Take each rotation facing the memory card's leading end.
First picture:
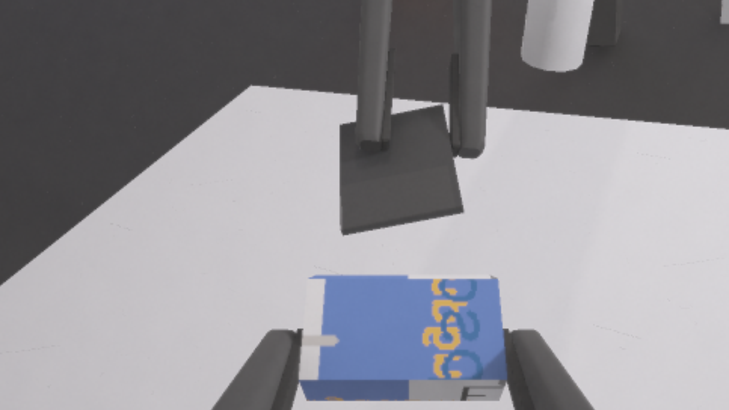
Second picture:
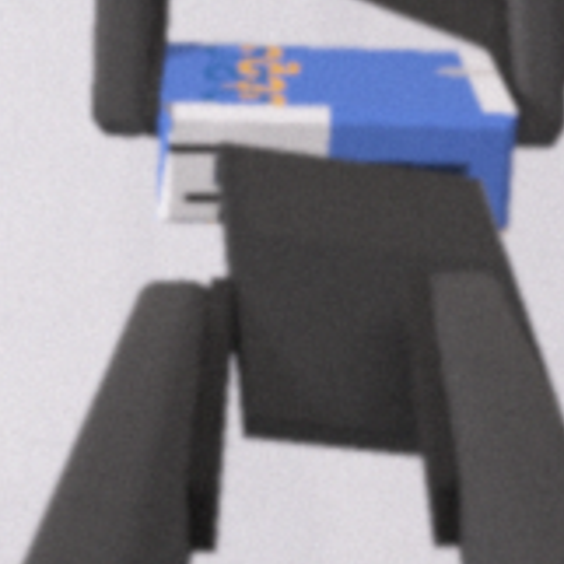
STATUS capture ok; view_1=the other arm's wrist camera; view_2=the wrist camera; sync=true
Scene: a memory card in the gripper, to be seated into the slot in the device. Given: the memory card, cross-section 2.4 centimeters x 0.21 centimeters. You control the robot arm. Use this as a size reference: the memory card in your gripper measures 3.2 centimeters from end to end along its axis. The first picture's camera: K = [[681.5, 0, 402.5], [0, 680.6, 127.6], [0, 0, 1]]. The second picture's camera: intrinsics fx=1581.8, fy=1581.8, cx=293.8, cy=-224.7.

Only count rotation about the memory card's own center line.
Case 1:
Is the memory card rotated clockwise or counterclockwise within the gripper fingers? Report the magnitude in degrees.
Counterclockwise, 16°
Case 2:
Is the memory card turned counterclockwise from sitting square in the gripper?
Yes
